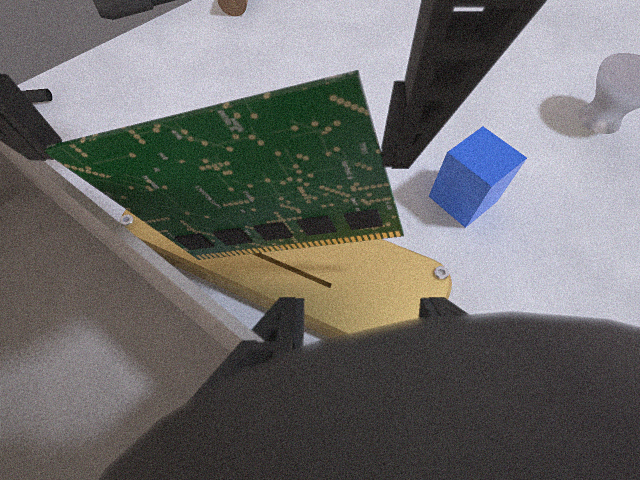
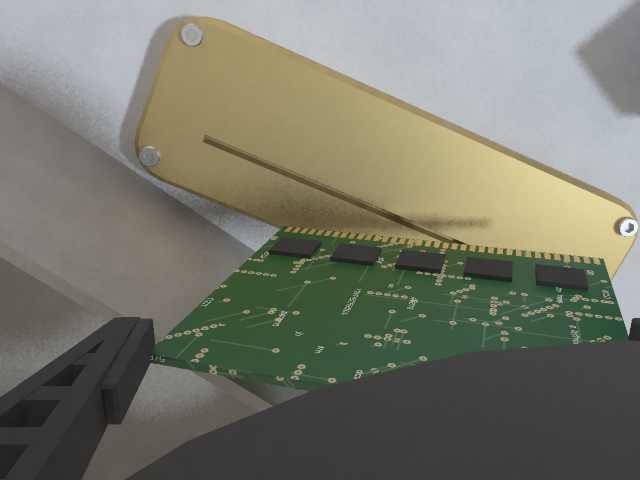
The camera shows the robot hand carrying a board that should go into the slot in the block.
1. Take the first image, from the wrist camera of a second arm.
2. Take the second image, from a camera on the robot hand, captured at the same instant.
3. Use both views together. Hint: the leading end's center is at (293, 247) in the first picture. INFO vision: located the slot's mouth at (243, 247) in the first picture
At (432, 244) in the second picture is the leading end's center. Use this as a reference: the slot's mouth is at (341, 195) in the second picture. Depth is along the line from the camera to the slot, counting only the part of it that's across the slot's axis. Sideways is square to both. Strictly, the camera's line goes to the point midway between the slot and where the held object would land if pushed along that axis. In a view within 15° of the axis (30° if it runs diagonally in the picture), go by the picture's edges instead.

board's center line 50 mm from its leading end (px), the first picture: (214, 155)
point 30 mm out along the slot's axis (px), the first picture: (227, 203)
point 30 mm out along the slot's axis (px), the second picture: (348, 231)
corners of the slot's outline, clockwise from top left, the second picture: (209, 136), (467, 244), (464, 250), (206, 143)
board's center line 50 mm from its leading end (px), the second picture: (392, 352)
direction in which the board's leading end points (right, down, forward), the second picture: [0.29, -0.33, 0.90]
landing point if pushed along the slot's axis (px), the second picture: (420, 223)
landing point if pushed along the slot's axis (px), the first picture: (295, 267)

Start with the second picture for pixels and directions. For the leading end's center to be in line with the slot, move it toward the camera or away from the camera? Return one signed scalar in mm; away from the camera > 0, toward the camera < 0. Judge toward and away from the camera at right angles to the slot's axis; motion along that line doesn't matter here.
-15.0

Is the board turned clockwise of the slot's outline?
No.
